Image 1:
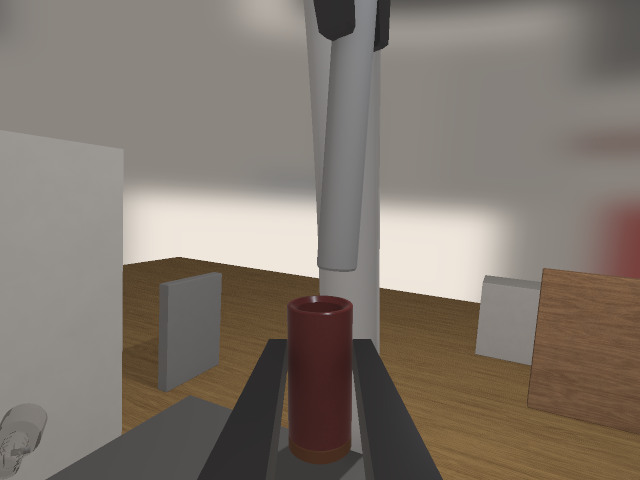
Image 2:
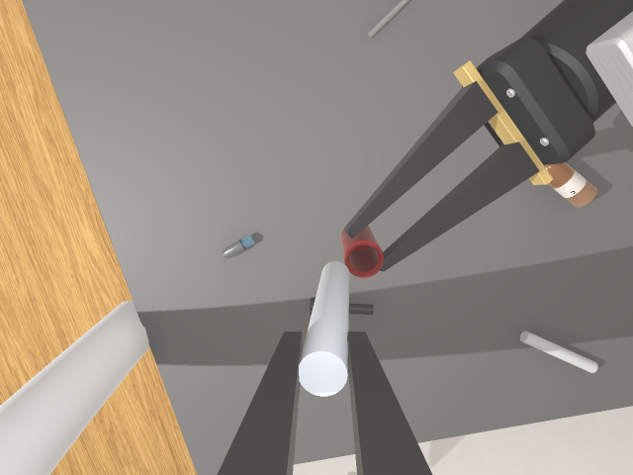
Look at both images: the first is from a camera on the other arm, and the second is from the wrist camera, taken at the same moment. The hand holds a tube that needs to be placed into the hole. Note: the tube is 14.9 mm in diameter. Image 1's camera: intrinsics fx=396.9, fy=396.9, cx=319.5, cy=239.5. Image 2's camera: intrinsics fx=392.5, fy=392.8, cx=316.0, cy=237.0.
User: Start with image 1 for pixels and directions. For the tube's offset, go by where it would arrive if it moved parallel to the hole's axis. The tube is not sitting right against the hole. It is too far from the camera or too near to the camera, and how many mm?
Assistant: Too far from the camera, by 15.9 mm.

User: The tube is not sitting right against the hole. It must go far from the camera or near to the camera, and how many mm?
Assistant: Near to the camera, by 15.9 mm.

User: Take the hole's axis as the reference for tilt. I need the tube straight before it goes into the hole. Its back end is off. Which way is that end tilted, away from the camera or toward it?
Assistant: Away from the camera.

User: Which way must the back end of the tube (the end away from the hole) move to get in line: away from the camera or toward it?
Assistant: Toward it

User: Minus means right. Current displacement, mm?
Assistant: -5.8 mm

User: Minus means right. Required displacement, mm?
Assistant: 5.8 mm

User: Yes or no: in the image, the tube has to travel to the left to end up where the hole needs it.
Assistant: Yes

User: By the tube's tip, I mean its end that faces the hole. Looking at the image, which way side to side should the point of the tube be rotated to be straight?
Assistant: Right

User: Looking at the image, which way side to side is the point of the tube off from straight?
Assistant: Left

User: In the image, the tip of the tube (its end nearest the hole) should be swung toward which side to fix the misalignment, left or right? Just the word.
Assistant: right
